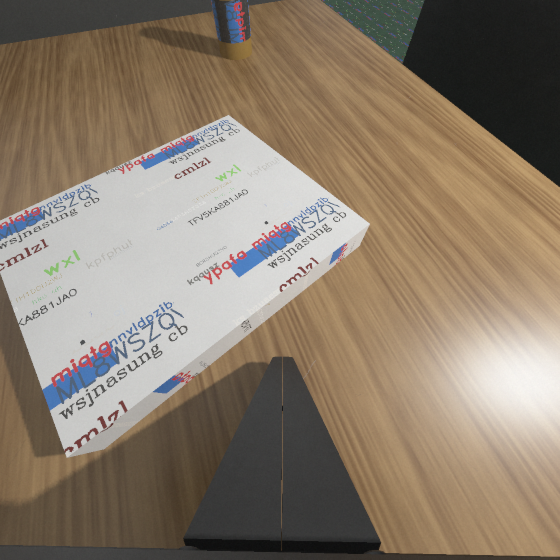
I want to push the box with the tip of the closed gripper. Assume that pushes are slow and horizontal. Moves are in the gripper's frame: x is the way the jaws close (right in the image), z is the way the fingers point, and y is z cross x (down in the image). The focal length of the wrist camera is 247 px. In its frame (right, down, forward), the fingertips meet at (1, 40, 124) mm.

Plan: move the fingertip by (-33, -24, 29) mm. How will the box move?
It slides along with almost no turn.
